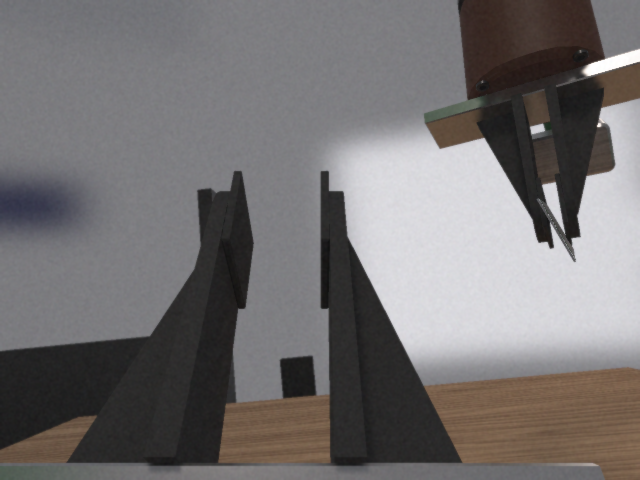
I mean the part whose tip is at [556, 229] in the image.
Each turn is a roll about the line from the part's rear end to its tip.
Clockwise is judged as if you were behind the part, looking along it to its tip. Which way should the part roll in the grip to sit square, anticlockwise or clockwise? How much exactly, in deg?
19 degrees anticlockwise
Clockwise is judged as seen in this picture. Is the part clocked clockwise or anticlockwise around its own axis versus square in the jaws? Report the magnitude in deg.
19 degrees anticlockwise
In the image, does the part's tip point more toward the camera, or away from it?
Toward
